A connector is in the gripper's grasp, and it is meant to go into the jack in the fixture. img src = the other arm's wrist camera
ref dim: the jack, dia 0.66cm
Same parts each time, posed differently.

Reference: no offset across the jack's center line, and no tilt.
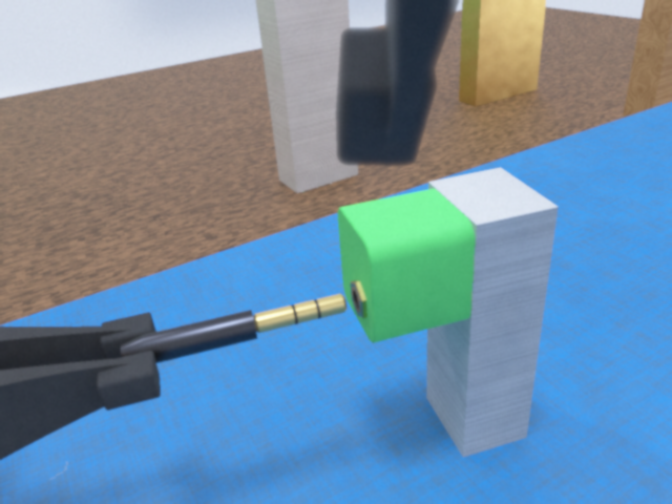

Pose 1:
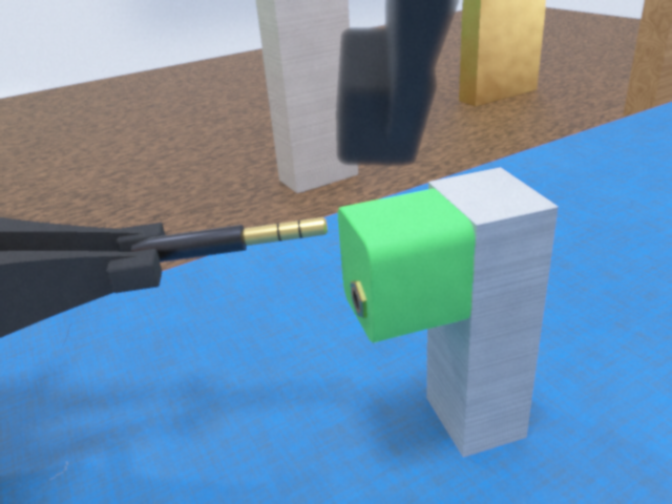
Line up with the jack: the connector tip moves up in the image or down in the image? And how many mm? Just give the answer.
down, 26.7 mm
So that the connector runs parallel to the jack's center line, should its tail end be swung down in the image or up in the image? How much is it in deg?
down, 5°
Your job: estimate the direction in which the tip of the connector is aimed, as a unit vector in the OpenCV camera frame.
[0.99, -0.14, -0.05]
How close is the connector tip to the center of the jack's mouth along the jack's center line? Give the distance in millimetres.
0.8 mm

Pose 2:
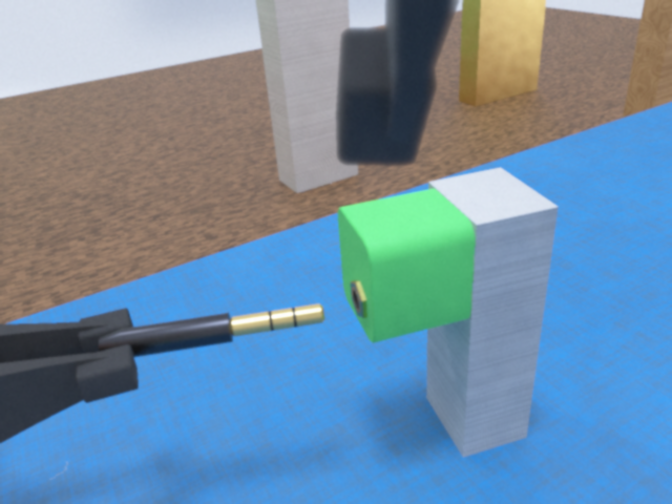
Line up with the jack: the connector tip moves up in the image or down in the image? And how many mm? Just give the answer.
up, 1.7 mm
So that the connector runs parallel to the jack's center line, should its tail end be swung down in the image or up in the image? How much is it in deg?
down, 5°
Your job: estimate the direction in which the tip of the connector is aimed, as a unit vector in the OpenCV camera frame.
[0.99, -0.14, 0.09]
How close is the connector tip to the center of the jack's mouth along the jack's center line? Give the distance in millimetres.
11.4 mm

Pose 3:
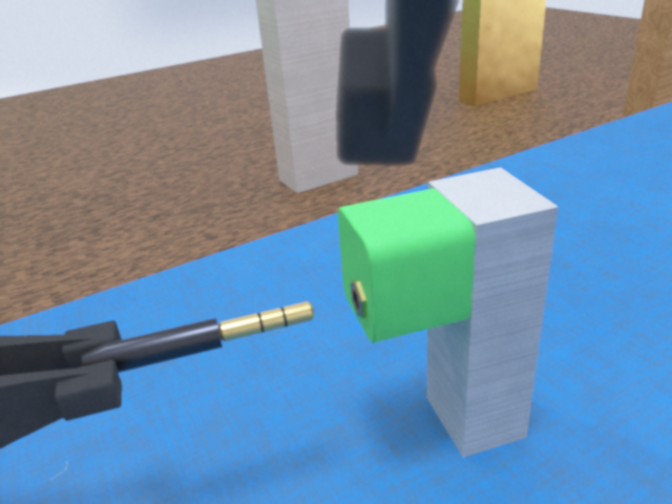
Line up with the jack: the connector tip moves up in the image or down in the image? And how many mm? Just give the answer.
0.0 mm
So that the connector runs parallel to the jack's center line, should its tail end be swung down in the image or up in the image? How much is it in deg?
0°
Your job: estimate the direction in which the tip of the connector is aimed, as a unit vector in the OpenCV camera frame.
[0.95, -0.21, 0.21]
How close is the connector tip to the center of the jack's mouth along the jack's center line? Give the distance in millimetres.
14.8 mm

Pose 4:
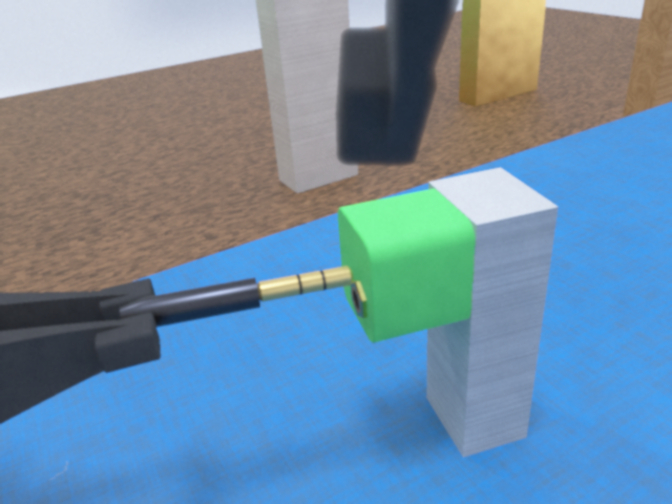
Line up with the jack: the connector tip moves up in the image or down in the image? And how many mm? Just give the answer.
down, 8.1 mm
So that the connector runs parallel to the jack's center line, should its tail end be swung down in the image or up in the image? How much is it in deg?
down, 2°
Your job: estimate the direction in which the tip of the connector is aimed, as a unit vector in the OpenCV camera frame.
[0.96, -0.17, 0.21]
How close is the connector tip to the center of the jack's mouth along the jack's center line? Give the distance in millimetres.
1.1 mm

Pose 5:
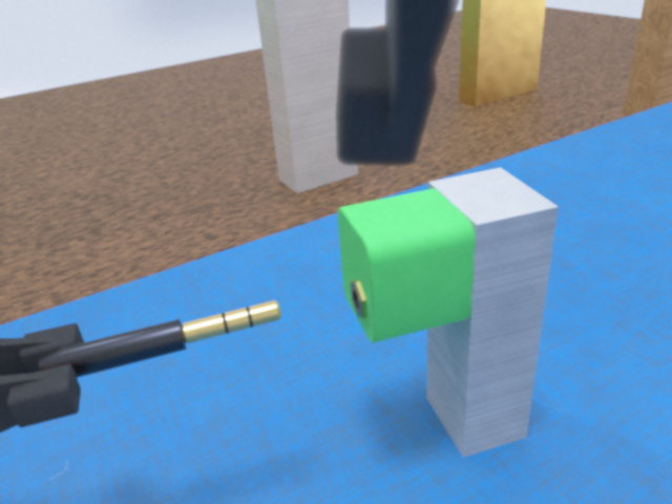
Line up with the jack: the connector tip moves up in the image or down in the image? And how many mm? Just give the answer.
down, 2.6 mm
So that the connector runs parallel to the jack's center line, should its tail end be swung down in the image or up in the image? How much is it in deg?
up, 1°
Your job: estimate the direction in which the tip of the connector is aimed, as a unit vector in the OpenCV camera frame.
[0.95, -0.23, 0.19]
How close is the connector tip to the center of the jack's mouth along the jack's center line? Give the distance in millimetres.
25.4 mm

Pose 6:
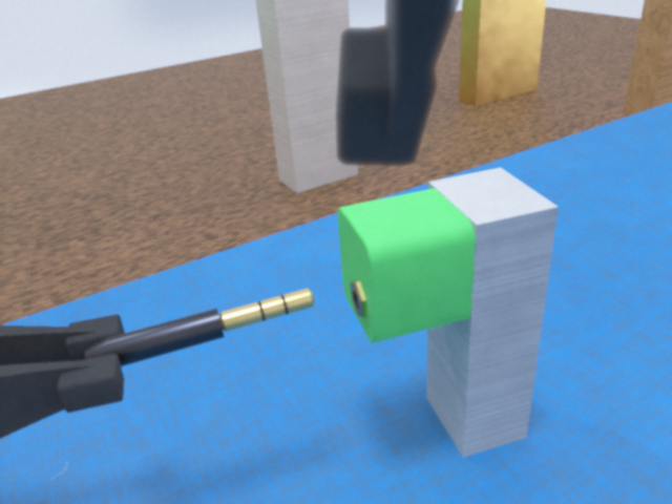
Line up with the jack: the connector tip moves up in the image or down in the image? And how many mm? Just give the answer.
down, 4.1 mm
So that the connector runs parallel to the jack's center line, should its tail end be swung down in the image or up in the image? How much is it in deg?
up, 2°
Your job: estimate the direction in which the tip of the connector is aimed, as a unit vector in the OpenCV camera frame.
[0.94, -0.25, 0.21]
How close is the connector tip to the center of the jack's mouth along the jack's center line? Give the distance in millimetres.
13.7 mm
